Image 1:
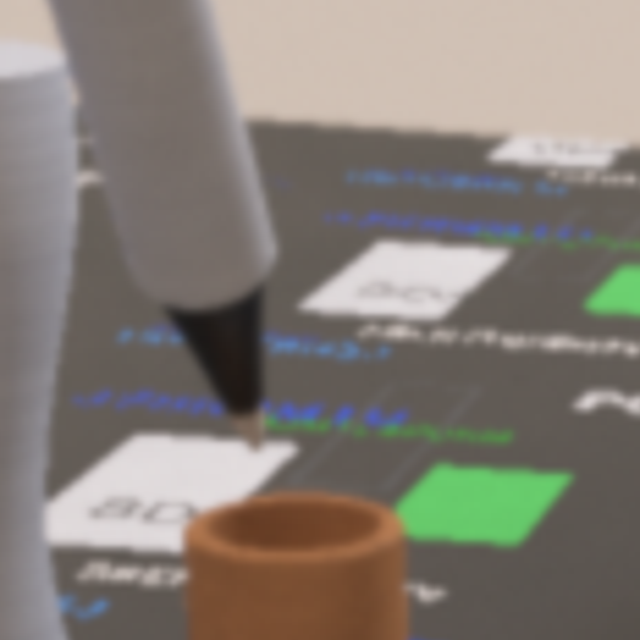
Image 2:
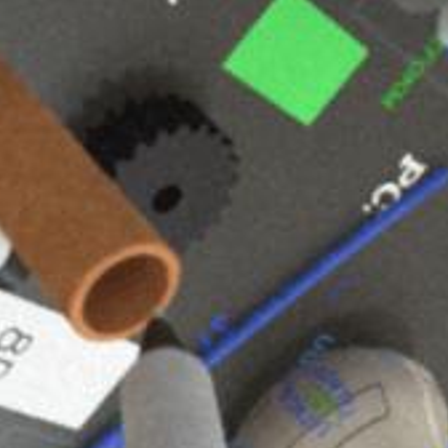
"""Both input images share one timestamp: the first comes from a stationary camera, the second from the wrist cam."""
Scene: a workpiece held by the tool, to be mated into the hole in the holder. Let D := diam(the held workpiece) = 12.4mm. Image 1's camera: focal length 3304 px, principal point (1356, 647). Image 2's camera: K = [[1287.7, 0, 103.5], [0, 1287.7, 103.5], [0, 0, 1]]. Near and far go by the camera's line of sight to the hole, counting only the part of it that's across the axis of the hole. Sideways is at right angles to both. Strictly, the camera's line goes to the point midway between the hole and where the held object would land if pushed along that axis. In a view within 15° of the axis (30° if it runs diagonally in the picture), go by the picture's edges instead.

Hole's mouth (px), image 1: (294, 525)
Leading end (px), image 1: (256, 448)
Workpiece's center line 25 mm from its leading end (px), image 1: (206, 271)
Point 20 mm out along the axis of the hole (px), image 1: (286, 323)
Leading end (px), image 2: (155, 310)
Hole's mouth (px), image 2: (126, 294)
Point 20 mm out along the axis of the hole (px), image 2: (191, 377)
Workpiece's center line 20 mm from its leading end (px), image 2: (163, 367)
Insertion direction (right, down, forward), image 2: [-0.48, -0.51, 0.72]
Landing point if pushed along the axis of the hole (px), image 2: (129, 278)
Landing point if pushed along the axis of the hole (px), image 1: (260, 529)

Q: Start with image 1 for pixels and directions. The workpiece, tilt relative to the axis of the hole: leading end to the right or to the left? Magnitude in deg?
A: 8° right

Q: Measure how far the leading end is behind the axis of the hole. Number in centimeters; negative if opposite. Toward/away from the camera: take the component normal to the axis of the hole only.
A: -0.09

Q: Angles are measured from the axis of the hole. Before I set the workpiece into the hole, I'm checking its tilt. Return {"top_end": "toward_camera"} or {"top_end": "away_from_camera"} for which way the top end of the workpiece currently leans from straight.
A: {"top_end": "toward_camera"}
